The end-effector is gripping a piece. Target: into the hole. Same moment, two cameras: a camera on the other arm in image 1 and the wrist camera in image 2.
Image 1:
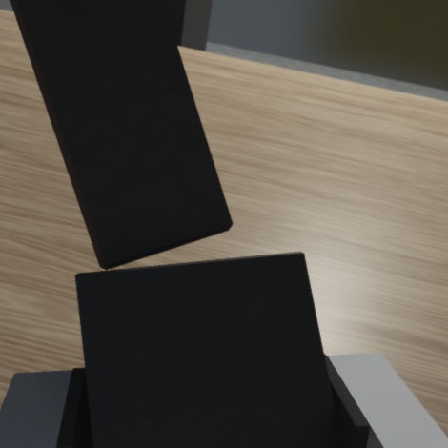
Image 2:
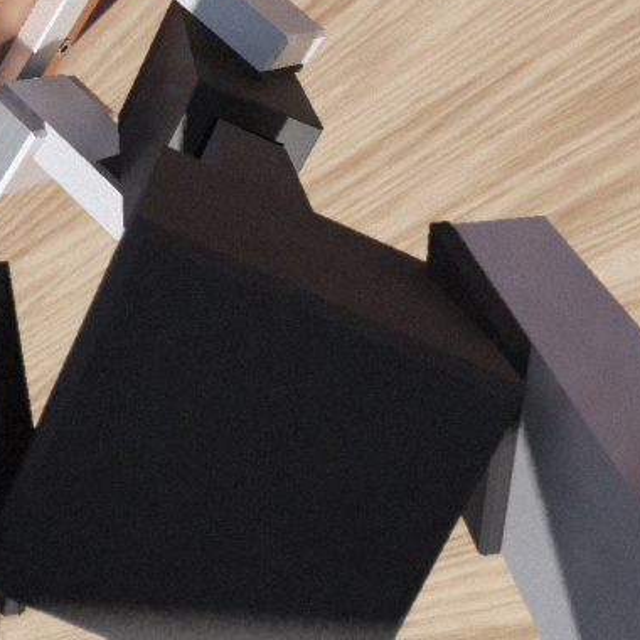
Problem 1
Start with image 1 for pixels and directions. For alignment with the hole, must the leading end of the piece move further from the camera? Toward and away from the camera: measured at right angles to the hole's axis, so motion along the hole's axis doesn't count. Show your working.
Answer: Image 1: tip at (164, 251), hole at (179, 281)
Image 2: tip at (228, 185), hole at (222, 181)
Let g be the gap along the axis, d the offset away from image 1's camera, and s the offset to the right in image 1
s ≈ -1.7 mm
In image 1 it looks 5.1 mm out along the axis: 0.98 g - 0.2 d = 5.1
In image 2 it looks 1.0 mm out along the axis: 0.49 g + 0.66 d + 0.57 s = 1.0
Solving: g = 5.0 mm, d = -0.8 mm
So: Yes

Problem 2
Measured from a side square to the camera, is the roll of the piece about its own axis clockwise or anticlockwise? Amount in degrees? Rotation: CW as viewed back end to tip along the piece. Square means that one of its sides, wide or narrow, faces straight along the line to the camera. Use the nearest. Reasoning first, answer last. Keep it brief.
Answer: Across its tip, its midline runs from (108, 269) to (218, 233)
Square to the camera, that would run from (109, 269) to (220, 233)
So it's rolled about 12° anticlockwise
So: 12 degrees anticlockwise

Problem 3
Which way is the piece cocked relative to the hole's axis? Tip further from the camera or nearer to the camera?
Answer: Further

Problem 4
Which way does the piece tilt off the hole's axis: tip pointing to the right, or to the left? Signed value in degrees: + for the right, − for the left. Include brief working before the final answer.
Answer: Tip at (164, 251)
30 mm back along its center line: (105, 67)
If it were straight, that would be at (140, 83)
The difference has a component of 30.9 px to the left
At about 6.12 px/mm, that's 30.9 / 6.12 = 5.0 mm
Its back end leans asin(5.0 / 30) = 10° that way, so its tip points to the right
So: 10

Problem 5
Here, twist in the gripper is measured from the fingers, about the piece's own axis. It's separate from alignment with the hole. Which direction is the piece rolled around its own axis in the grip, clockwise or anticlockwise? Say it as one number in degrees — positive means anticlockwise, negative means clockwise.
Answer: -28

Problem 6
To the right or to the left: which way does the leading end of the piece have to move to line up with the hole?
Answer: Right
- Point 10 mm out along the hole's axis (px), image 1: (171, 222)
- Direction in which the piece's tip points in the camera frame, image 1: [0.31, 0.95, 0.08]
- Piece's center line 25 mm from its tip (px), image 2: (230, 220)
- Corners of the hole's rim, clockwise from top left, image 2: (213, 116), (284, 144), (231, 242), (162, 217)
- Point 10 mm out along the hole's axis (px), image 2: (230, 209)
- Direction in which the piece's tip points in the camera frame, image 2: [0.00, -0.15, 0.99]
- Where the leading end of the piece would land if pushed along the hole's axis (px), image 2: (224, 172)
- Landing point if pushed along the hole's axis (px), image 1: (169, 281)
